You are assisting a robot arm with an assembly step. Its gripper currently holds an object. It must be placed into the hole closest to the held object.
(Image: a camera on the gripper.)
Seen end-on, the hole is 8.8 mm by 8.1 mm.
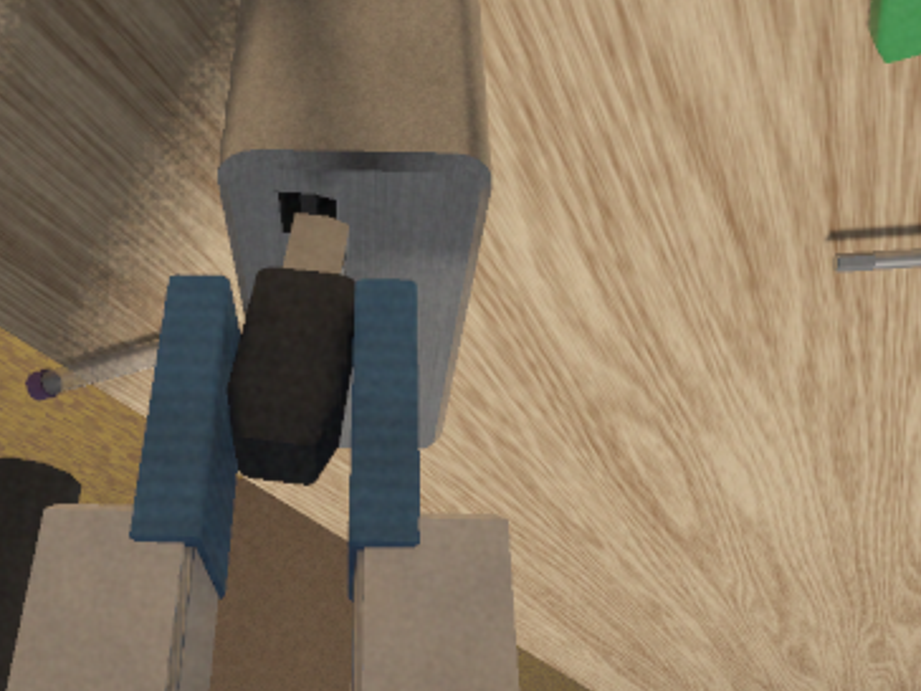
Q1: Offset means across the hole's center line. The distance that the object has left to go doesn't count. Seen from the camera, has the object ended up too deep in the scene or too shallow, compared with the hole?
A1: Too shallow
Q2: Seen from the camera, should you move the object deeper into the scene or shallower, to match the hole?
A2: Deeper
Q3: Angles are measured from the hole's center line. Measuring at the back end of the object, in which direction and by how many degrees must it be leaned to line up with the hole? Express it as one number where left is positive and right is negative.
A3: -7°
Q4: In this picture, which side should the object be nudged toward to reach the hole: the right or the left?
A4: It should be nudged toward the left.
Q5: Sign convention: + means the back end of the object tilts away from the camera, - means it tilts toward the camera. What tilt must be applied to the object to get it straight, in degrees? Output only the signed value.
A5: +5
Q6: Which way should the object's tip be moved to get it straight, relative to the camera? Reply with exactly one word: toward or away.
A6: toward
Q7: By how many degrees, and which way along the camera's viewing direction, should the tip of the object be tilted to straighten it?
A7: 5° toward the camera
